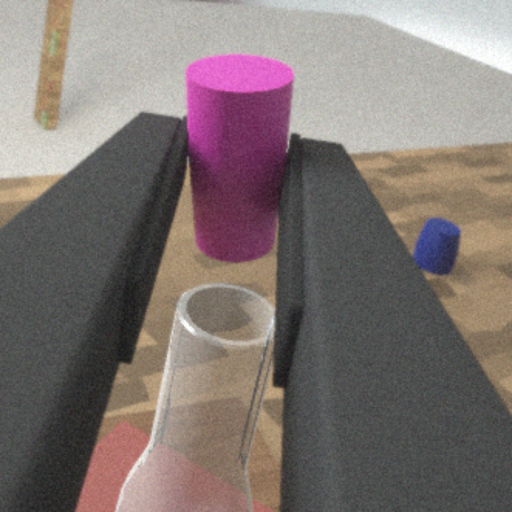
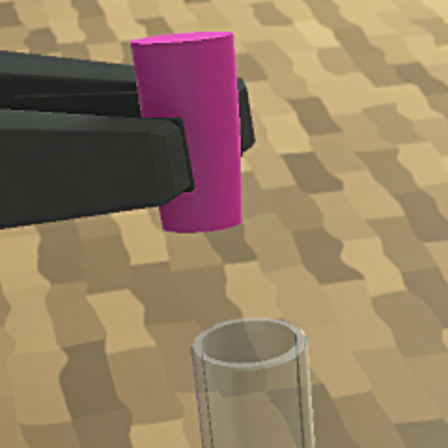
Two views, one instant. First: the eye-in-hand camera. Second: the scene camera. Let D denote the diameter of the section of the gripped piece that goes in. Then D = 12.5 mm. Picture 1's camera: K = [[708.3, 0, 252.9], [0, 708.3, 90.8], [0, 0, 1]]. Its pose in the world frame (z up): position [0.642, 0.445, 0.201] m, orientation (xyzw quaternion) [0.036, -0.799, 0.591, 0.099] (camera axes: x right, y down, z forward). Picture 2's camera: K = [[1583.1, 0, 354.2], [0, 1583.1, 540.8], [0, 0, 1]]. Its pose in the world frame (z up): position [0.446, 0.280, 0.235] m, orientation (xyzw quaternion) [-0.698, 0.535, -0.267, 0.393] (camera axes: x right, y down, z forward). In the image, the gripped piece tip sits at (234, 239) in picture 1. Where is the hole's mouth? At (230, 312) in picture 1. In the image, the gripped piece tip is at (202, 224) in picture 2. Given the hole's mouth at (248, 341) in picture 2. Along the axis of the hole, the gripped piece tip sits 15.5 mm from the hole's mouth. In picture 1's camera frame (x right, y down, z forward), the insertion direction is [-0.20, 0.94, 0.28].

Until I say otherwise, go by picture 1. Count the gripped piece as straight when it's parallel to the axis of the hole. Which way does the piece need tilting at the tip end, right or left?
Left
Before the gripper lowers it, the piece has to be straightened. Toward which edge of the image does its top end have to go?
Right
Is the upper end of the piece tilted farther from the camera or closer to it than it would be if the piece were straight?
closer
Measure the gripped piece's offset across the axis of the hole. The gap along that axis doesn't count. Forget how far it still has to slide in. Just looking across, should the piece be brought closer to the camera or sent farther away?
farther away
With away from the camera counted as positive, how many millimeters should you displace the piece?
6 mm
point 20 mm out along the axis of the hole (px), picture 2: (235, 201)
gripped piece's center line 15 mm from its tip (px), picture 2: (189, 109)
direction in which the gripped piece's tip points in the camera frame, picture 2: [0.07, 0.92, 0.38]
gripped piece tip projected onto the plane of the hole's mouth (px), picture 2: (213, 329)
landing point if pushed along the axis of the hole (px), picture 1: (213, 335)
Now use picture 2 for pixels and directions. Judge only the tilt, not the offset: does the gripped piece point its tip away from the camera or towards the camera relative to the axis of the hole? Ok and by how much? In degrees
11° towards
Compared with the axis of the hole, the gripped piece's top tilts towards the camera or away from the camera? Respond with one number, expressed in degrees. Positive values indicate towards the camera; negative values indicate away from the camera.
-11
